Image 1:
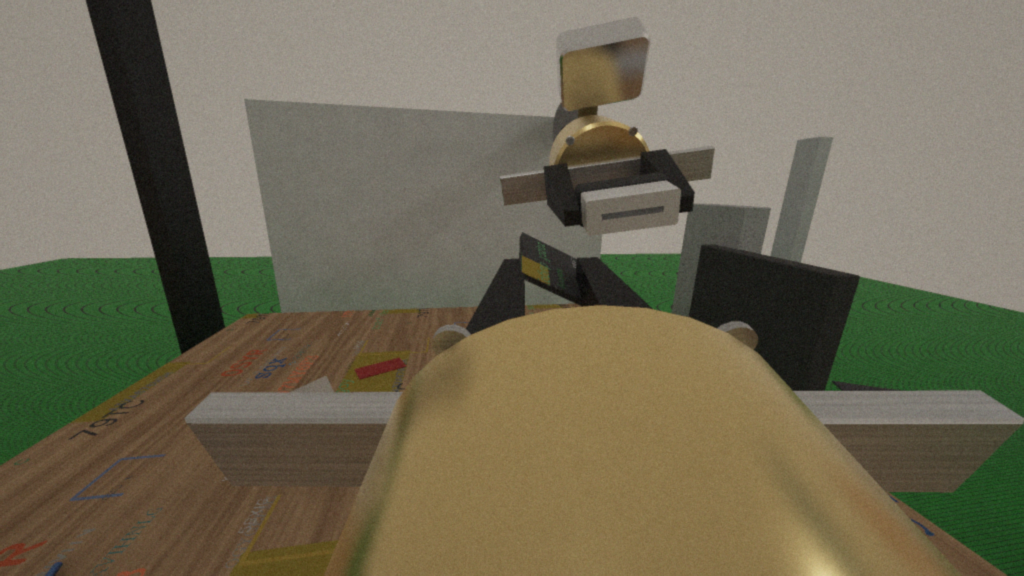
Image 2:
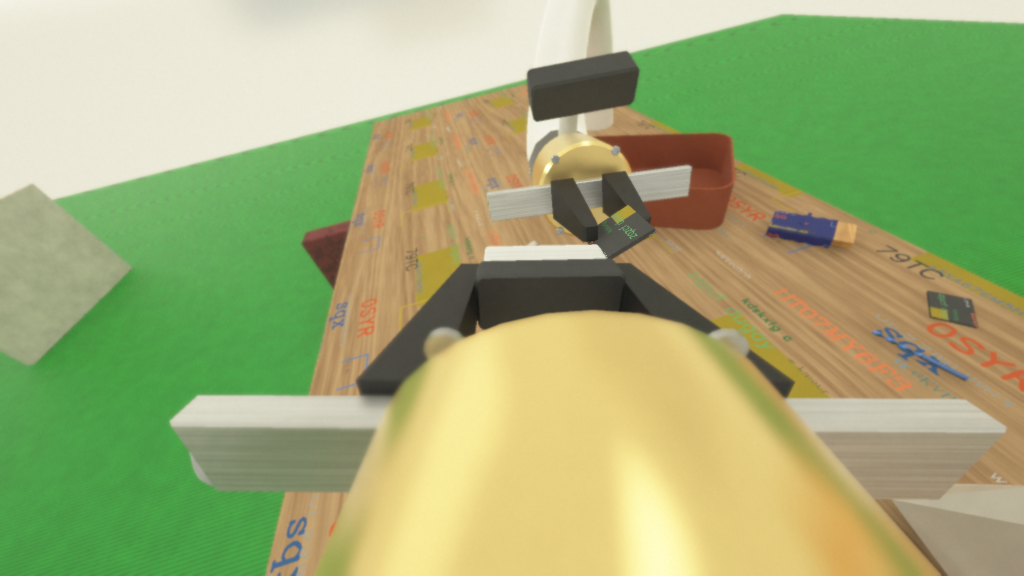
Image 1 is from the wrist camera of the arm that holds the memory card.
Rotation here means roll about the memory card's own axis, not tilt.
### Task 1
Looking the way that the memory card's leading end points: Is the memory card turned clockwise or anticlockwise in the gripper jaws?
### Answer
Clockwise
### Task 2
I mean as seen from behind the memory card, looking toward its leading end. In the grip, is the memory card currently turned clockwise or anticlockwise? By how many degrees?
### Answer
Clockwise, 29°
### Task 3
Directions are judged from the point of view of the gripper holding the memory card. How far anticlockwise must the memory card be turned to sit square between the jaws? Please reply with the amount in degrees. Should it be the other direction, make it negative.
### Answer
29
